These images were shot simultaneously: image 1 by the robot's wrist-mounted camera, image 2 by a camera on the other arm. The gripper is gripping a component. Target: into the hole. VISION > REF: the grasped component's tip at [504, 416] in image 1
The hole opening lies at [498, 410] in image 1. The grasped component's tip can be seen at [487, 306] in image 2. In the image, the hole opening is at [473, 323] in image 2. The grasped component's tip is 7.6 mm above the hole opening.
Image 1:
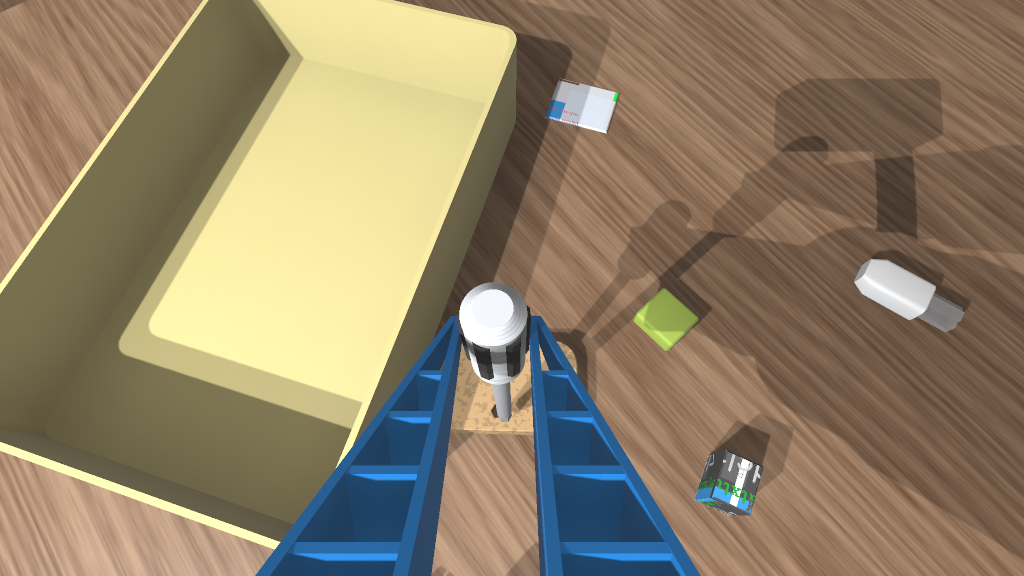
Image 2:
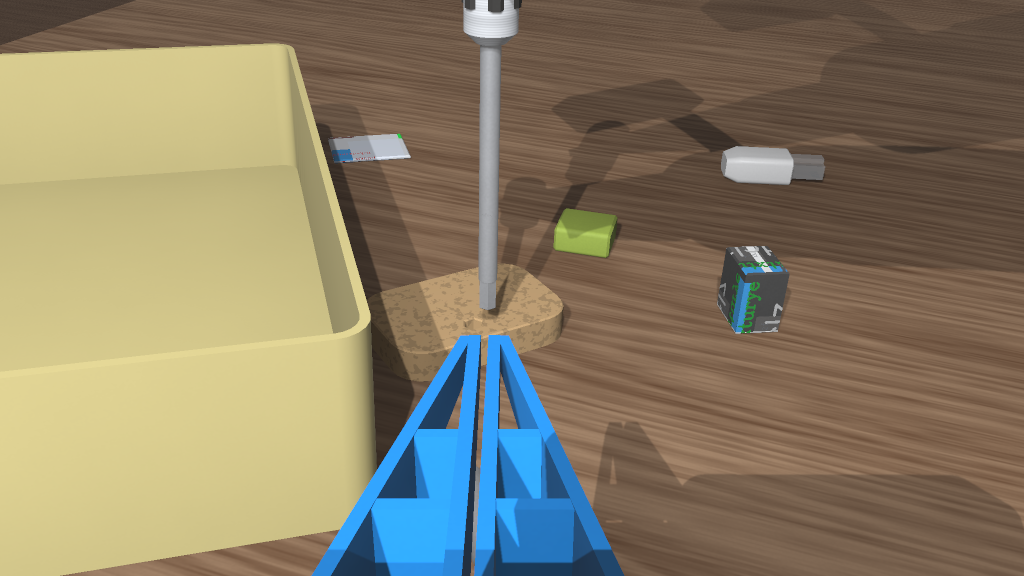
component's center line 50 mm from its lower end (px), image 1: [501, 388]
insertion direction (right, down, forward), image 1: [0.00, 0.38, 0.92]
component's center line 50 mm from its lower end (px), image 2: [489, 157]
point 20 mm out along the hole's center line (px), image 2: [474, 268]
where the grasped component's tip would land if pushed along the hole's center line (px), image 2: [486, 326]
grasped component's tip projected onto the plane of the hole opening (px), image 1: [505, 419]
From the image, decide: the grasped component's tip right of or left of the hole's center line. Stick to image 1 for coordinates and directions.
right
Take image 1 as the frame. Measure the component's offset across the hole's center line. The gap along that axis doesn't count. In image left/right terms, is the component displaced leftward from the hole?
No
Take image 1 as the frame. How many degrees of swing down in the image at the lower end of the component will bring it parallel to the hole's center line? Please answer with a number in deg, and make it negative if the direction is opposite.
-1
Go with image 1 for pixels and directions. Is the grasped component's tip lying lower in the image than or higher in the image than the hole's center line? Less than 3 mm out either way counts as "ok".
lower
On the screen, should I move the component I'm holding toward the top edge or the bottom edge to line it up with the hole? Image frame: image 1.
top
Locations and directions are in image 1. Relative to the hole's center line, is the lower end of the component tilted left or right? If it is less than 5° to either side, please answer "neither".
neither
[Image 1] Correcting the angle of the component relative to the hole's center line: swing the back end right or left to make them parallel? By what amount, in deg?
right, 1°
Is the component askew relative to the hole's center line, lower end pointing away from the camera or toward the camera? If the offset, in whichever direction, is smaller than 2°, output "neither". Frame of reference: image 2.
neither
